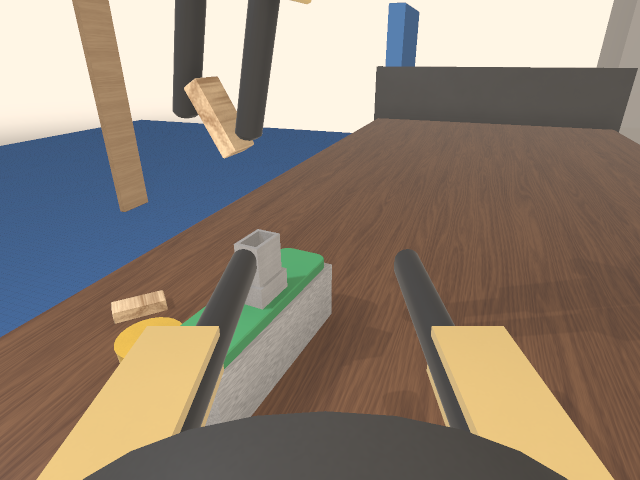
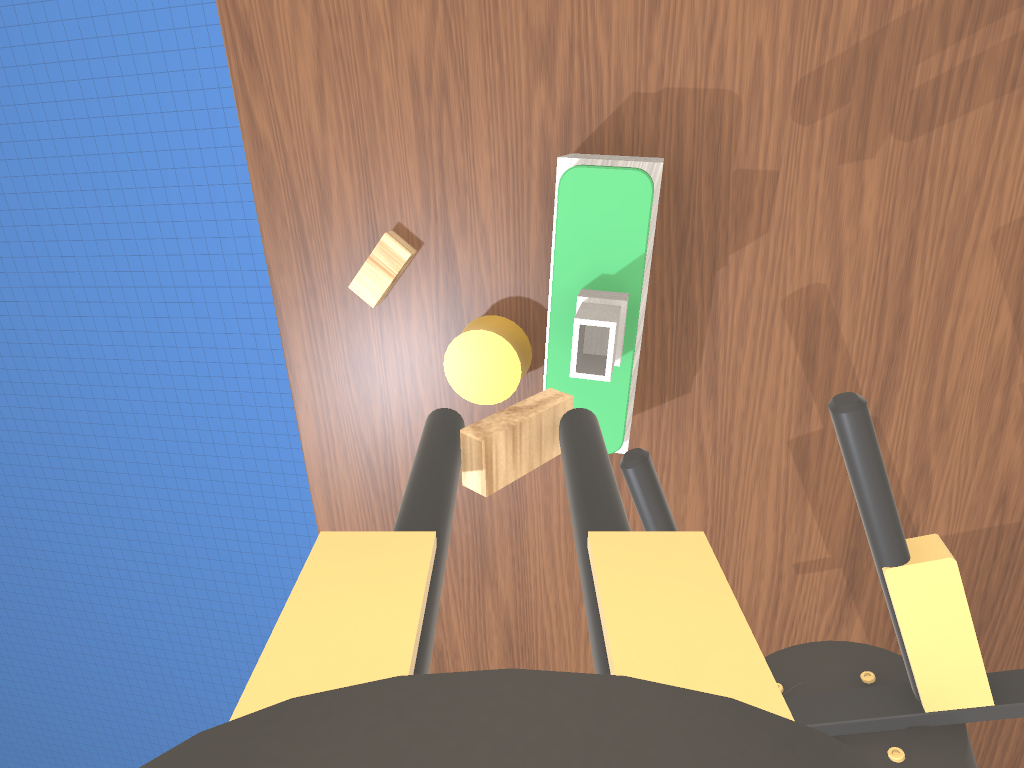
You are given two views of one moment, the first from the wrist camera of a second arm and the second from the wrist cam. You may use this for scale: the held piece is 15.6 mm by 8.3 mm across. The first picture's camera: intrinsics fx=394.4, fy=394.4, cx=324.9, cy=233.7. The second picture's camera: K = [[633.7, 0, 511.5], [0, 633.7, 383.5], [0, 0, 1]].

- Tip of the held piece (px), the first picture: [239, 151]
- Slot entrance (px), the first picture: [257, 238]
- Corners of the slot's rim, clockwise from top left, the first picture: [239, 243], [258, 230], [274, 234], [255, 247]
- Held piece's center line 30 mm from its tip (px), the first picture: [206, 91]
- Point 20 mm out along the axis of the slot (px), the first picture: [254, 202]
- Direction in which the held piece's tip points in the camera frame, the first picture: [0.46, 0.87, 0.19]
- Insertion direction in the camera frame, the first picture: [0.00, 0.91, 0.41]
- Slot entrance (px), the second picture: [592, 350]
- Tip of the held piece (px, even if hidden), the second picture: [562, 416]
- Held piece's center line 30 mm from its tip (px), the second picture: [486, 456]
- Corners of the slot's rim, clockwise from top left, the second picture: [579, 324], [609, 327], [605, 375], [575, 372]
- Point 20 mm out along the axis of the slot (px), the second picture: [585, 370]
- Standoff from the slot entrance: 46.4 mm
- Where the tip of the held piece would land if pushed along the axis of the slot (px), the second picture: [582, 361]
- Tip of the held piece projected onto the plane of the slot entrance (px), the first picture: [247, 240]
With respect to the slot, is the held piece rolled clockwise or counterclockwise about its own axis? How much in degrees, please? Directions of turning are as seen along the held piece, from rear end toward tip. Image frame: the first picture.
Counterclockwise, 2°
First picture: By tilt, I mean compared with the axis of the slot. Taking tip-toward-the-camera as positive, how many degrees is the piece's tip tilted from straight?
17 degrees
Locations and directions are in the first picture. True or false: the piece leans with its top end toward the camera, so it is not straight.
False
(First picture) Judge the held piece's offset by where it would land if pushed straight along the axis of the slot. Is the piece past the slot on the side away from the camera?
No
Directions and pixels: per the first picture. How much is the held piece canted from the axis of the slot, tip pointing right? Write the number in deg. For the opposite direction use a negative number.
25
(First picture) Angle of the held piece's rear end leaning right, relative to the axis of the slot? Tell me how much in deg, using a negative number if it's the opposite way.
-25
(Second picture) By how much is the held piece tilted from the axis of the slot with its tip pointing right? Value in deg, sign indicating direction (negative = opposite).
28
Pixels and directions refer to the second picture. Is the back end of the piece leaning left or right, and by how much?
Left, 28°
